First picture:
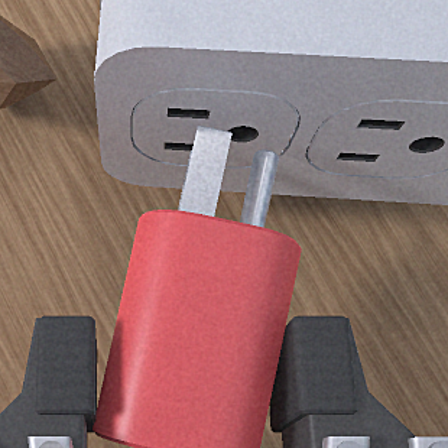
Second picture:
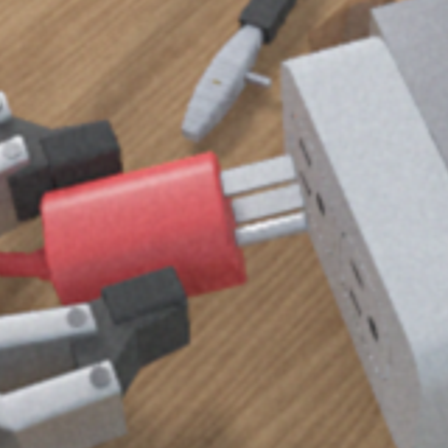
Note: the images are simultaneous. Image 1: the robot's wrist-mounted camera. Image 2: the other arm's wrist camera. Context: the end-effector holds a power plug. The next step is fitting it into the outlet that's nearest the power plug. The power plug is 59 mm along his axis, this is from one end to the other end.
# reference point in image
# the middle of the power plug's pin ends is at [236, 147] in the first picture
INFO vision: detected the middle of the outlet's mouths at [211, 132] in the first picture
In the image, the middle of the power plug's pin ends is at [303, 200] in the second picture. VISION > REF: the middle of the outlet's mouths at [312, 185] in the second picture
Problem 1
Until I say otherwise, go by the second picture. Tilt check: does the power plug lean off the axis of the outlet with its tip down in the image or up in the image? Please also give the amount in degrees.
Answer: Down, 2 deg
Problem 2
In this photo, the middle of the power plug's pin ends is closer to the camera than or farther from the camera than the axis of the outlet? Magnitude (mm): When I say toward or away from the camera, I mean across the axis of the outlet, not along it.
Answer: Closer, 4 mm
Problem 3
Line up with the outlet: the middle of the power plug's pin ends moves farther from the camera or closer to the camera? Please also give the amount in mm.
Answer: Farther, 4 mm
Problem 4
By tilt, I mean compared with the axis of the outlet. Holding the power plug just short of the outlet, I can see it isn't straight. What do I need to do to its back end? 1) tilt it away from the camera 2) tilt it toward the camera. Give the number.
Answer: 2
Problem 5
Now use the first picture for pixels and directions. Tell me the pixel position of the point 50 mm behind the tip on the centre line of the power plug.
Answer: [181, 404]
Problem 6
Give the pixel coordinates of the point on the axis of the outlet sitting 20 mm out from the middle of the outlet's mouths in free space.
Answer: [206, 229]
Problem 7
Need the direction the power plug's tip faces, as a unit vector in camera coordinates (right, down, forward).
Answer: [0.22, -0.98, 0.05]
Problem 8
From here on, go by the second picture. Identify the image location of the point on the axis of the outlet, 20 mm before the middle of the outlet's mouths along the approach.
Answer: [231, 208]
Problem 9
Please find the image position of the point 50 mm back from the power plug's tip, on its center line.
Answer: [96, 251]
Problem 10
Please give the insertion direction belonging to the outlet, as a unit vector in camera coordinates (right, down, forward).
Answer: [0.95, -0.29, 0.13]
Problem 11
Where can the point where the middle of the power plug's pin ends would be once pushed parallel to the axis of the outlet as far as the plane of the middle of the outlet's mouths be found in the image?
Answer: [318, 195]
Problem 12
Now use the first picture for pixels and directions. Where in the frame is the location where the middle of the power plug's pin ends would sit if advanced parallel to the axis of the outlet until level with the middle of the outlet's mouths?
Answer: [237, 128]
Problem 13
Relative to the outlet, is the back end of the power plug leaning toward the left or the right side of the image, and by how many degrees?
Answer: Toward the left side, 9 degrees
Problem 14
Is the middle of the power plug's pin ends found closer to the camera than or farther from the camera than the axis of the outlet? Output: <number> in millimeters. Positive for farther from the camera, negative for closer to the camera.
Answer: -2
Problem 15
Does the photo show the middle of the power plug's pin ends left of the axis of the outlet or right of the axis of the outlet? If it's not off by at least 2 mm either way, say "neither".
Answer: Right
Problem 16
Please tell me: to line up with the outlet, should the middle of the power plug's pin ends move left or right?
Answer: Left
